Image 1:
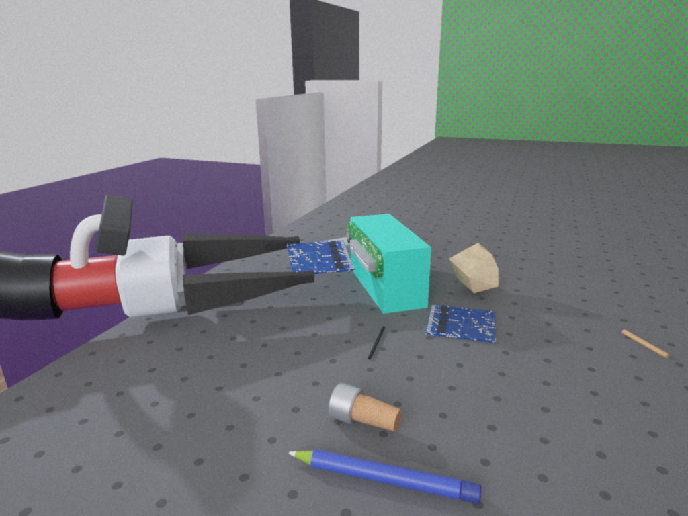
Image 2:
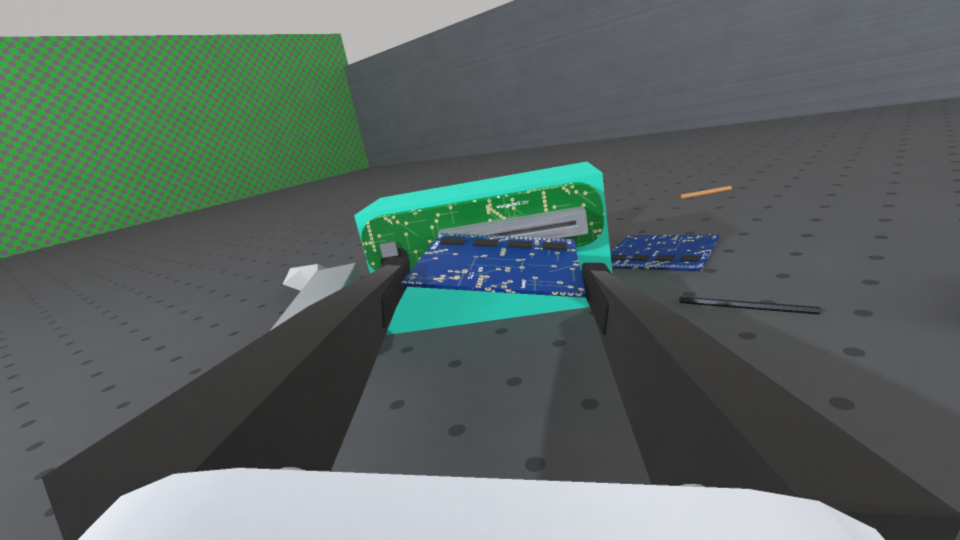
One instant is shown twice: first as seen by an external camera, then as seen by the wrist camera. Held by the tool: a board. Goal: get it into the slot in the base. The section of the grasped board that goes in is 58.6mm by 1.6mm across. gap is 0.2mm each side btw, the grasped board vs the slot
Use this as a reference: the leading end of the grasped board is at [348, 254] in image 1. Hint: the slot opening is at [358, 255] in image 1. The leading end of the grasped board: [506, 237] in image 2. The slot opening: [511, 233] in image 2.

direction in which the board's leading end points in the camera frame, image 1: [0.98, -0.08, 0.18]
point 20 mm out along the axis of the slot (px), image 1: [340, 257]
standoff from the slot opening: 10.1 mm
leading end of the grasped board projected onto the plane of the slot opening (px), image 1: [357, 253]
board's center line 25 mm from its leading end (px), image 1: [325, 256]
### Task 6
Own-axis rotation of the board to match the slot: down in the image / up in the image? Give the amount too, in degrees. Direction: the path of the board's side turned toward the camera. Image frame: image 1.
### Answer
11 deg up
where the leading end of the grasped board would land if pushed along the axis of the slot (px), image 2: [506, 231]
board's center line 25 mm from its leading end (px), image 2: [501, 254]
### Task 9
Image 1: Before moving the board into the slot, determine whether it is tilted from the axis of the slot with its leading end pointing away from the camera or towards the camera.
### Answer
towards
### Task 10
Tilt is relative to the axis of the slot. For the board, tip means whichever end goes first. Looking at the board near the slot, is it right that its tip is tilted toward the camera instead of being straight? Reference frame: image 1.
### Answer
Yes
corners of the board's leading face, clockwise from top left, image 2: [442, 232], [571, 238], [571, 242], [442, 236]
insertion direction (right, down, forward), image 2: [0.07, -0.32, 0.94]
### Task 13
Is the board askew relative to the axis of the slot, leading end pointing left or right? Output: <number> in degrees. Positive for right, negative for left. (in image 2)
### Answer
+3
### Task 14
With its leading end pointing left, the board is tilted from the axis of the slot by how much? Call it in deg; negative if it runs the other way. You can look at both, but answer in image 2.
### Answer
-3
